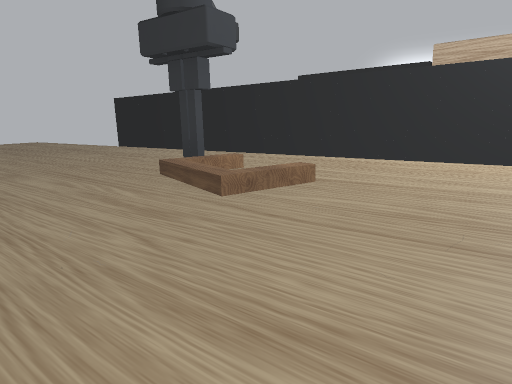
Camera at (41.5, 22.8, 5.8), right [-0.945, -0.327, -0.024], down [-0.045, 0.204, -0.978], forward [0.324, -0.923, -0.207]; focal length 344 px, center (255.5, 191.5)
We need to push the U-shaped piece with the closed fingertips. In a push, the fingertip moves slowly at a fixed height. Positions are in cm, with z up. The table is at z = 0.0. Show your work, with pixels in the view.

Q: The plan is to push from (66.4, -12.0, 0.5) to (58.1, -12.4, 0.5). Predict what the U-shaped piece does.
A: Center of mass: (218, 170)
Path: (155, 166) to (220, 167)
Looking along the push, its line passes 4.5 cm left of the center of mass.
Pushing on the left turns it clockwise.
Answer: It slides, and turns clockwise by about 20° (seen from above).
